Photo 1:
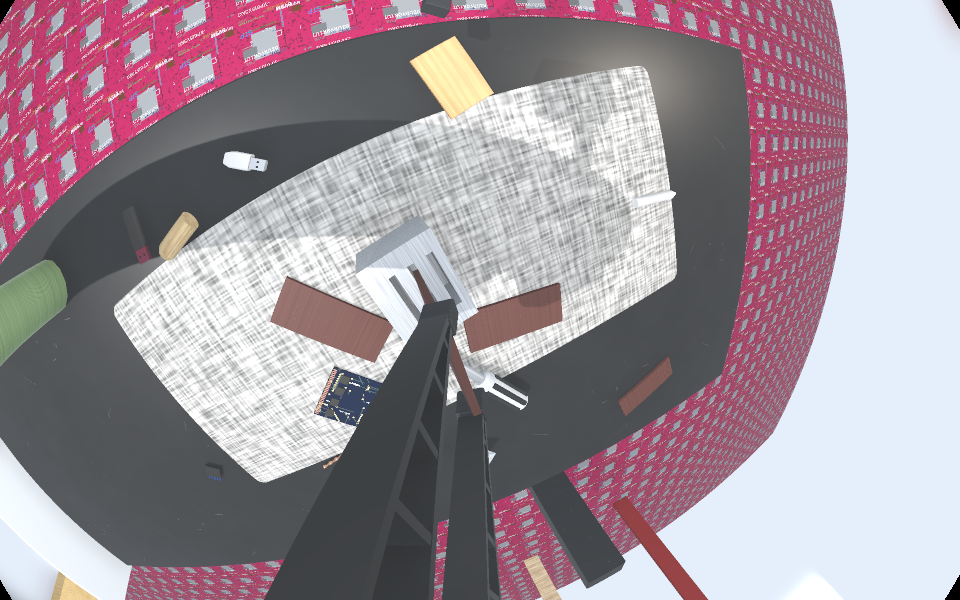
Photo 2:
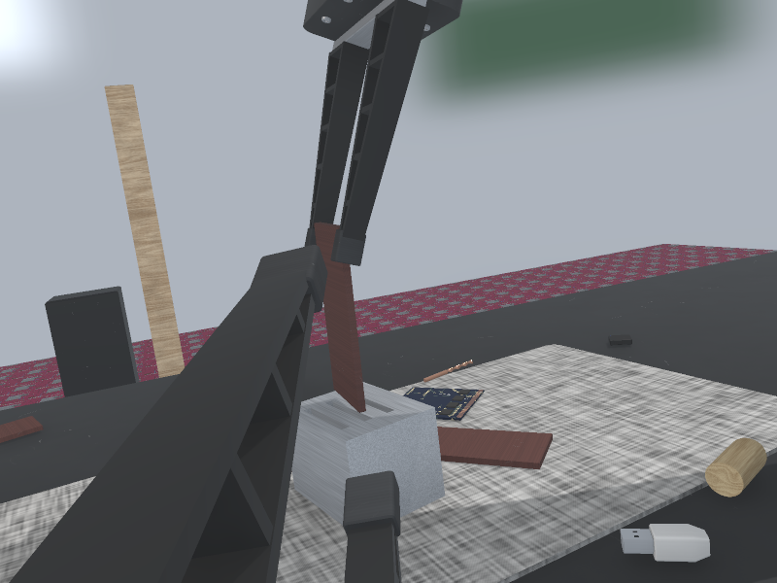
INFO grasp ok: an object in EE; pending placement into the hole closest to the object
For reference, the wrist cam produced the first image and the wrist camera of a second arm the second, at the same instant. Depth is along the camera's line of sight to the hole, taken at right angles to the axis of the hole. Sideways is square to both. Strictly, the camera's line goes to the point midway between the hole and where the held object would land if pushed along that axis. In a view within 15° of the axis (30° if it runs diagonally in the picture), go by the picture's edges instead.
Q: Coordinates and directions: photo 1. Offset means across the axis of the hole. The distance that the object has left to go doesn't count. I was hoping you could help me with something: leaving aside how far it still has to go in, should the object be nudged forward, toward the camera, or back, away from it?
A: forward
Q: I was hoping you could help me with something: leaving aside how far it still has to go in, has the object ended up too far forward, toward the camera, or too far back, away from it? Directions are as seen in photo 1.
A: back
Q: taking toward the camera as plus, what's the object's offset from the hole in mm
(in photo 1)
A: -3 mm
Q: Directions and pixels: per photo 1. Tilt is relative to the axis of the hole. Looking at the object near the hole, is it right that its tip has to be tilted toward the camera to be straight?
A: Yes
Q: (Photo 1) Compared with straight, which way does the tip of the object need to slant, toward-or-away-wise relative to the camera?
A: Toward the camera
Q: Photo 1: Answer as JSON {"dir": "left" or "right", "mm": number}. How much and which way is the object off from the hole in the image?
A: {"dir": "left", "mm": 3}
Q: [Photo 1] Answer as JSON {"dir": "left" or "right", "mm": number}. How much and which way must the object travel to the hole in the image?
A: {"dir": "right", "mm": 3}
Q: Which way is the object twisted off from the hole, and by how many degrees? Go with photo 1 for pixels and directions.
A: Clockwise, 12°
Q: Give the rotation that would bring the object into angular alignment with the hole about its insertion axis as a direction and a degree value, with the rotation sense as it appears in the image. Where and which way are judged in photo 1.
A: anticlockwise 12 deg
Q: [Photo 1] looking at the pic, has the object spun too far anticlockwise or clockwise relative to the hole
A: clockwise
